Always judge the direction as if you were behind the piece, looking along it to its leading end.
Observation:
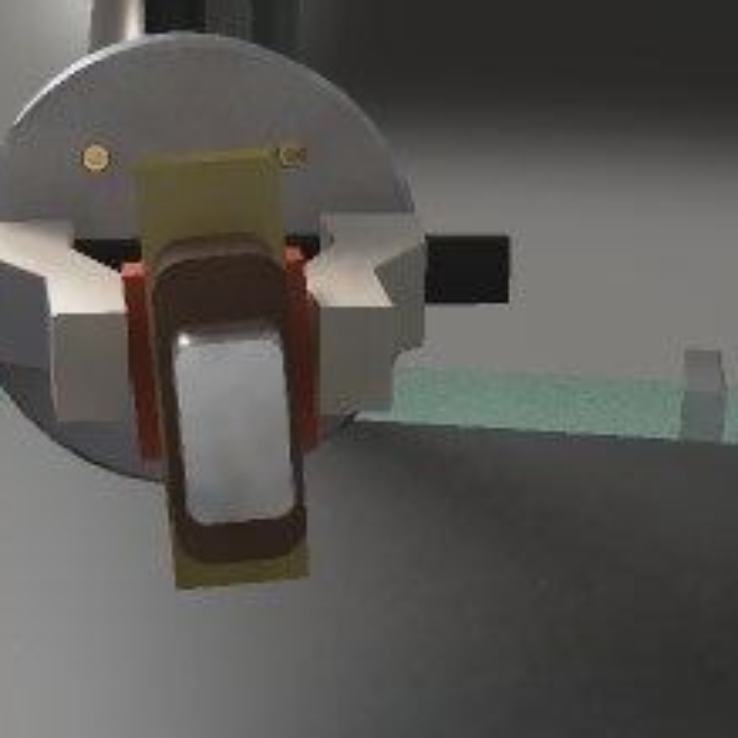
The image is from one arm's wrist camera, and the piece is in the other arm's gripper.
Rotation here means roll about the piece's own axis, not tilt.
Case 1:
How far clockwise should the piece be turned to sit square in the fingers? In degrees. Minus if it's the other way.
-4.4
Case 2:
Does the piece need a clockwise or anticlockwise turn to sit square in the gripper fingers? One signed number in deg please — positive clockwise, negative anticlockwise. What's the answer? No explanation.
-4.4
